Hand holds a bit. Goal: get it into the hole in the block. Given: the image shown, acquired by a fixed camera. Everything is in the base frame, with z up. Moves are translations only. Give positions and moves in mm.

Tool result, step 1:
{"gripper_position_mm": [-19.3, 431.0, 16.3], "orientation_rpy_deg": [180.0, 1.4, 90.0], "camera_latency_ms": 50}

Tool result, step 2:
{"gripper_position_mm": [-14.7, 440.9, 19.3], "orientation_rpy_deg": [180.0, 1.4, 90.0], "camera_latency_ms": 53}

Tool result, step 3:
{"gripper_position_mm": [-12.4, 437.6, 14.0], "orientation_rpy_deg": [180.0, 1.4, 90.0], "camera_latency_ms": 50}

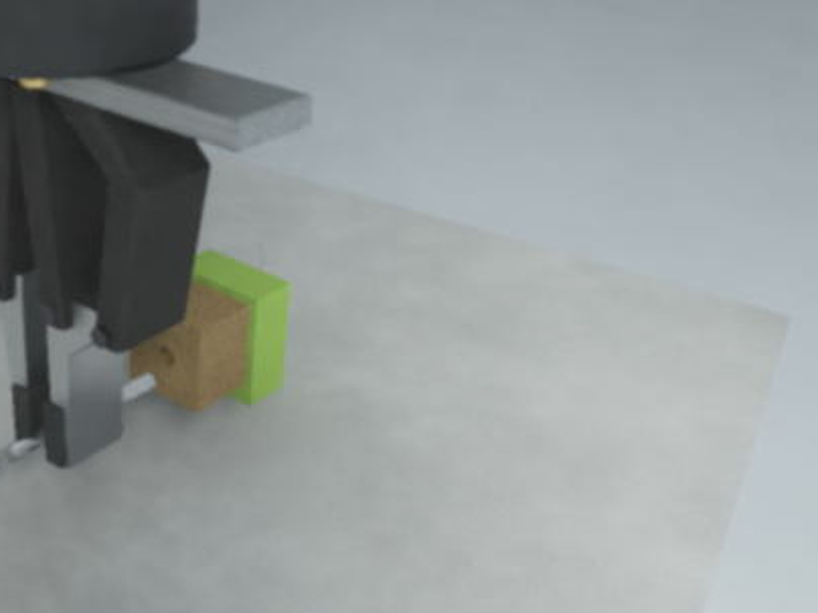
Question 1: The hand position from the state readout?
[-12.4, 437.6, 14.0]
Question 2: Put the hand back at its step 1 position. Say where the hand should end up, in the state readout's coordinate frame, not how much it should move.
[-19.3, 431.0, 16.3]
